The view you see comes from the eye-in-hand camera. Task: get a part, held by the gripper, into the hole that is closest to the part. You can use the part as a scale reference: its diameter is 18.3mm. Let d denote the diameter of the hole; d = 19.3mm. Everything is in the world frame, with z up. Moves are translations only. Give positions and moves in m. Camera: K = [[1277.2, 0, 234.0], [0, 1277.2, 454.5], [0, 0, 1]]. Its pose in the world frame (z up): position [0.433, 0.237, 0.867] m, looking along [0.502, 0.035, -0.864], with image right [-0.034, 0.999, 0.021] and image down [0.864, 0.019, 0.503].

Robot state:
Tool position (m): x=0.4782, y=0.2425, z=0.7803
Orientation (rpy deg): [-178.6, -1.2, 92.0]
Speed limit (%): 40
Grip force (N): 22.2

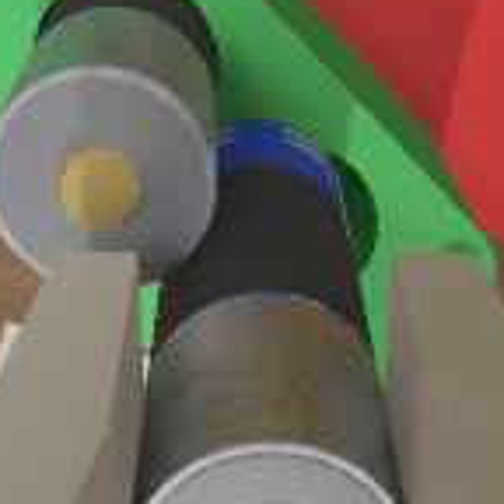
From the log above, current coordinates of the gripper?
x=0.4782, y=0.2425, z=0.7803
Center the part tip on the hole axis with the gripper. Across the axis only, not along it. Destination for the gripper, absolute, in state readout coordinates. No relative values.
x=0.4822, y=0.2467, z=0.7803
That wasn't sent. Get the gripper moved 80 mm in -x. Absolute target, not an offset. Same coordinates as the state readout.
x=0.3982, y=0.2425, z=0.7803
